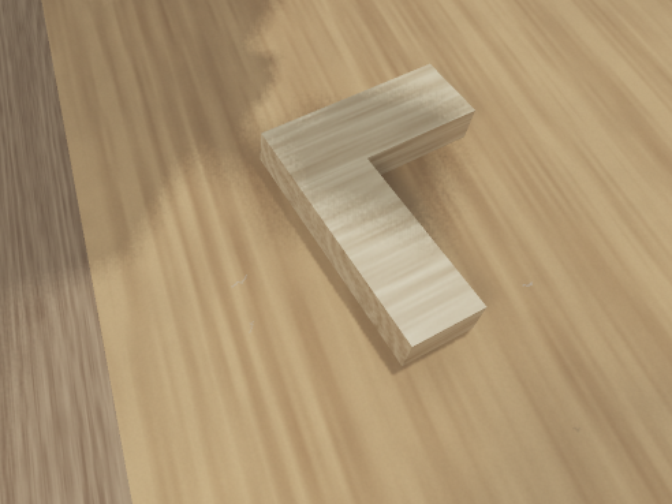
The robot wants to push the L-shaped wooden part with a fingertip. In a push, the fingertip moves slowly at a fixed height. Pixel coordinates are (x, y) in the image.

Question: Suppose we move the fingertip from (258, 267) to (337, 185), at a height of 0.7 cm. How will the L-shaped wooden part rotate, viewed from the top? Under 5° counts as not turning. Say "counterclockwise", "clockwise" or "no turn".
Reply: clockwise
